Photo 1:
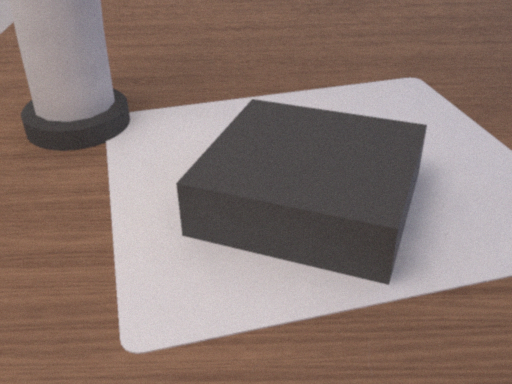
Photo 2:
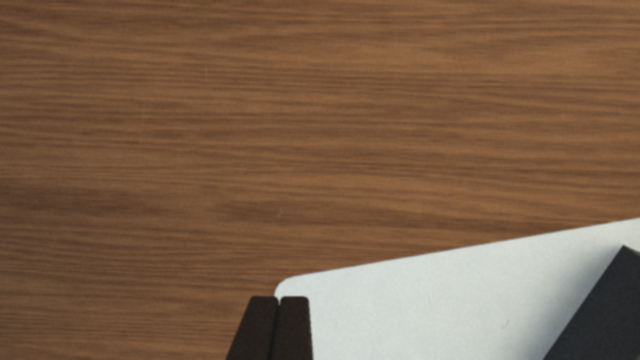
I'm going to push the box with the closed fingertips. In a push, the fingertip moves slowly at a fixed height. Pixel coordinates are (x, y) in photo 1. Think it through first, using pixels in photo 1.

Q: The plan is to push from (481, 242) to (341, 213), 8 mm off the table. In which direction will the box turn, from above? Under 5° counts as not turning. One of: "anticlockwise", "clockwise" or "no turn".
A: Center of mass: (310, 177)
Looking along the push, its line passes 16 mm left of the center of mass.
Pushing on the left turns it clockwise.
Answer: clockwise
